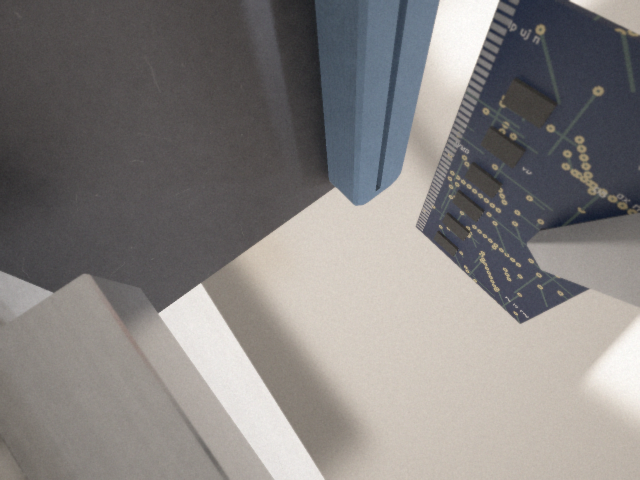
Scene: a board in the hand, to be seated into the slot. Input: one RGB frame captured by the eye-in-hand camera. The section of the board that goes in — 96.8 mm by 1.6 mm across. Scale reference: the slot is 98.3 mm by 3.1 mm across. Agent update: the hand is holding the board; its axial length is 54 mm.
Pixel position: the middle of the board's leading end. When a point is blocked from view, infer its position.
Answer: [444, 150]

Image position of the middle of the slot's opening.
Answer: [389, 105]

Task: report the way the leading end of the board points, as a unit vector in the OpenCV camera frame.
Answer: [-0.62, -0.69, 0.38]

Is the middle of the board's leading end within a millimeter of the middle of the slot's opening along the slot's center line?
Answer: no

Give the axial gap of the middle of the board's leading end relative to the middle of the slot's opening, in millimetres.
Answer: 24.1

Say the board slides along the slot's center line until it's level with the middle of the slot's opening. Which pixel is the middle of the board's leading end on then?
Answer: [389, 106]

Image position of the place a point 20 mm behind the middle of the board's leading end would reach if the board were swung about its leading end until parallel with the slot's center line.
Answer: [497, 192]

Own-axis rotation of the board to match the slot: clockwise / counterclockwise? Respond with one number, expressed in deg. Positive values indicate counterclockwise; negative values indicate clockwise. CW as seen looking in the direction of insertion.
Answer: 0

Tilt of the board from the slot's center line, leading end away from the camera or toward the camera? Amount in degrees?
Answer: 0°
